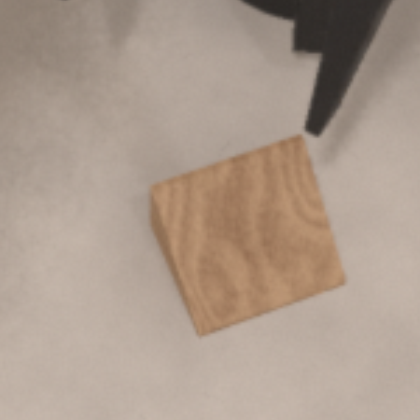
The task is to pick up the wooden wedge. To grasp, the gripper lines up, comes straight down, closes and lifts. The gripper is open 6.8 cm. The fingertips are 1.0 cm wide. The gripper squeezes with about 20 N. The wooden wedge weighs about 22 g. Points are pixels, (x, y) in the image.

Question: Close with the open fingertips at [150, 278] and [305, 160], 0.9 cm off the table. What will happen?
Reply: It's held firmly, and lifts cleanly.
